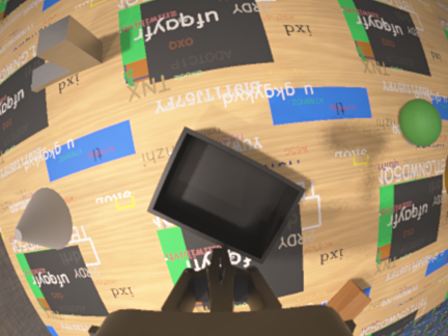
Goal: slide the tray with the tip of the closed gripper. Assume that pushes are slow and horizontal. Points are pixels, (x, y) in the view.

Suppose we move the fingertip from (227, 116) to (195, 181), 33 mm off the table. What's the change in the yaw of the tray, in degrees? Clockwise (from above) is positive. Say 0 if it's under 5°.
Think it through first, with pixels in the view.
In the view, it goes mostly down.
The center of mass is at (225, 194). Projected to the push's height, it's at (226, 198).
The push's line passes left of the center of mass.
Pushing down, left of the center of mass, turns it counterclockwise.
Answer: -33
